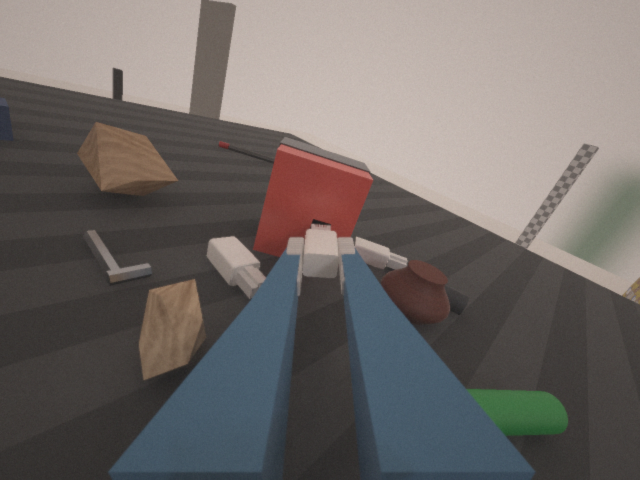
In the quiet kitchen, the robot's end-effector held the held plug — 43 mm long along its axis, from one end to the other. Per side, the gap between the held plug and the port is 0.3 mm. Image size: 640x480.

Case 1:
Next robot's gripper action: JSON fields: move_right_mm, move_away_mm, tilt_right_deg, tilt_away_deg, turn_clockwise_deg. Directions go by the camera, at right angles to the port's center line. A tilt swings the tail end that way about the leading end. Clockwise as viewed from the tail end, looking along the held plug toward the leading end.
{"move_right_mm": 0.0, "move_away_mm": -0.1, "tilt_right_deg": 0, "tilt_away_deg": 0, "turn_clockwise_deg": 13}
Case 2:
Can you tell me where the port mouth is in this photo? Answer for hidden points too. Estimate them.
(320, 226)
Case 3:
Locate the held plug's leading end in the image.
(320, 229)
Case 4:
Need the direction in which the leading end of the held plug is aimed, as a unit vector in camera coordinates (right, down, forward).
[0.00, -0.44, 0.90]
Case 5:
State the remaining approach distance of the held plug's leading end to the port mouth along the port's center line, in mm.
4.6 mm
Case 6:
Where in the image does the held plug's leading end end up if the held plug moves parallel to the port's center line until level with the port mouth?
(320, 226)
